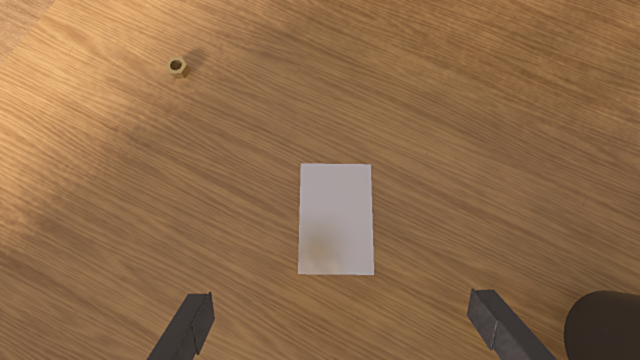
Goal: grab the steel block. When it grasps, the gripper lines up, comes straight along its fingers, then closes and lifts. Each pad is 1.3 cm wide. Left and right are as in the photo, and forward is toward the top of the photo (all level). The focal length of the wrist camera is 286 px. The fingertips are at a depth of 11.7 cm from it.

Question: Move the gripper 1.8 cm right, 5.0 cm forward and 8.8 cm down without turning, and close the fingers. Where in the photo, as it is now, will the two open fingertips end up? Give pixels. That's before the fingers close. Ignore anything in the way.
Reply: (285, 209) and (424, 207)

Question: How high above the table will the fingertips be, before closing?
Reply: 1.5 cm

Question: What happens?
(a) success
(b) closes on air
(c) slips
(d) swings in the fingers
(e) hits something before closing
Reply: a
